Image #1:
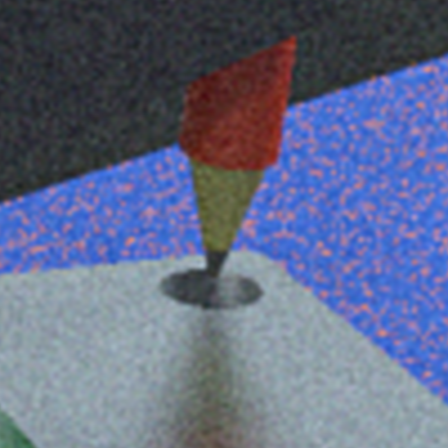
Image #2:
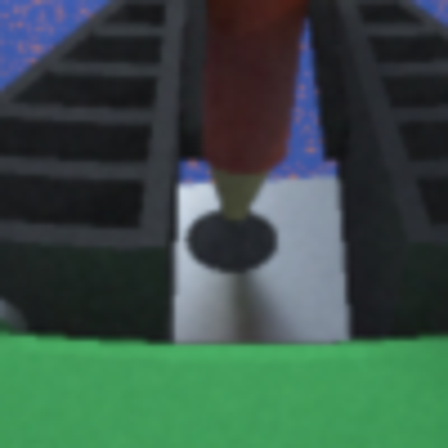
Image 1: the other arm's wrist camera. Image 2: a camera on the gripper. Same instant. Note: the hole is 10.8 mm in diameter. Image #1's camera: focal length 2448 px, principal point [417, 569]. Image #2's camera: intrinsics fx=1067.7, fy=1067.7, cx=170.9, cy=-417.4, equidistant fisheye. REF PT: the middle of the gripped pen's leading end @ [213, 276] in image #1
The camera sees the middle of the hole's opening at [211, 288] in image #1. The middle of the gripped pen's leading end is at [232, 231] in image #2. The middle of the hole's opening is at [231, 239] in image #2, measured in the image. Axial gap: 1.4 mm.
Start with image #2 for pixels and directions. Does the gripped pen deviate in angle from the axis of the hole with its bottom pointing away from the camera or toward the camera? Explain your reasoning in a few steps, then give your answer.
If it were straight, the gripped pen would be seen about 43° from end-on
It's seen about 45° from end-on
Its upper end leans 45 - 43 = 2° away from the camera, so its bottom points toward the camera
So: Toward
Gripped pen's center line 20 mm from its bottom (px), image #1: [237, 90]
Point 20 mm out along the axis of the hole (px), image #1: [223, 101]
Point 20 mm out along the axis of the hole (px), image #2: [238, 116]
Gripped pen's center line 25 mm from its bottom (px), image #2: [250, 63]
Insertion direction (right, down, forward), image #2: [-0.01, 0.98, 0.22]
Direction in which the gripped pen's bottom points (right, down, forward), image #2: [-0.05, 0.98, 0.18]
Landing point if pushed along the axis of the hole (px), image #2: [231, 239]
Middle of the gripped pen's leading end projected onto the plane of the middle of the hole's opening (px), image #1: [212, 288]
